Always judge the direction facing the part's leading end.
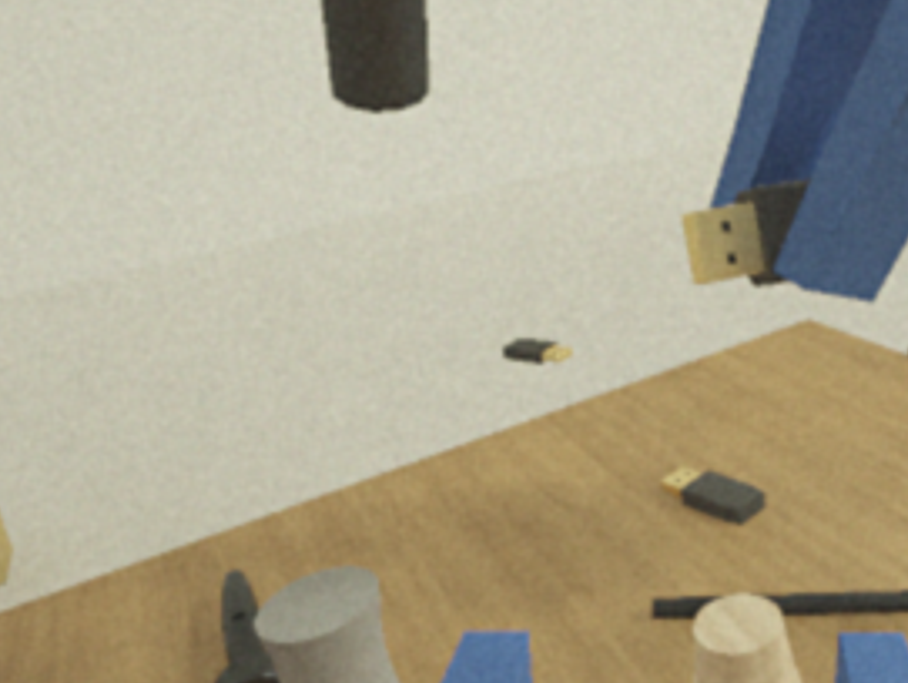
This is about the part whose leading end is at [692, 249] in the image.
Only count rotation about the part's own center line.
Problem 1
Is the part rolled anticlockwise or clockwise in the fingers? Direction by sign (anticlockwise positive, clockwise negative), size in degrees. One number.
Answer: +28
